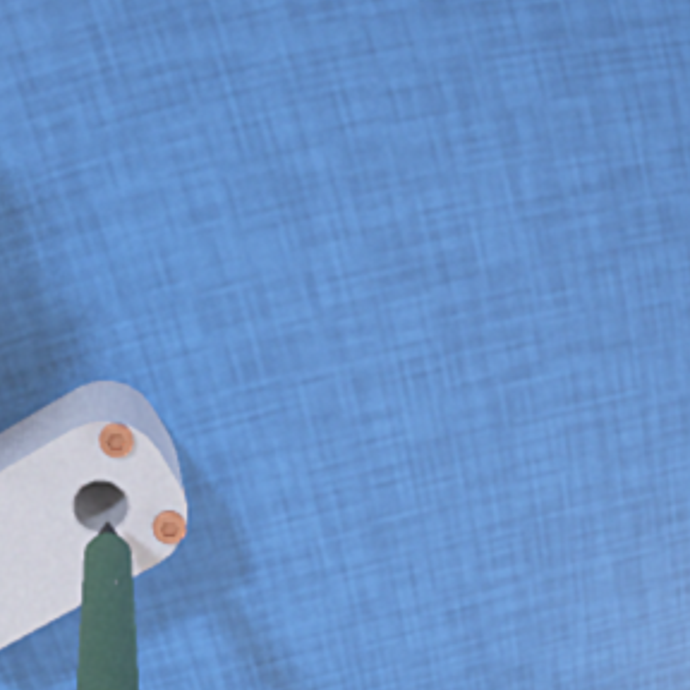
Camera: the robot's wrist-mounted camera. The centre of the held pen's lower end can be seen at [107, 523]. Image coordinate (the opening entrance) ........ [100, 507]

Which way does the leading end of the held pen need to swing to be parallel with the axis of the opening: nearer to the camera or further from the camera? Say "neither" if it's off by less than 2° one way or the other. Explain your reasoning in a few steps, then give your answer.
If it were straight, the held pen would be seen about 20° from end-on
It's seen about 20° from end-on
Its back end leans 20 - 20 = 0°
Final answer: neither
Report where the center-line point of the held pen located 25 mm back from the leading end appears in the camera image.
[107, 578]
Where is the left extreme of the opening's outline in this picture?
[72, 506]
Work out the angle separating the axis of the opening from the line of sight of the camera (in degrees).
19
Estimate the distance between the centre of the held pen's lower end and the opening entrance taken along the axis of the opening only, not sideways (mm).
6.3
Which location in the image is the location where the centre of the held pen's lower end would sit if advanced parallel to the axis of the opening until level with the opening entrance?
[107, 511]
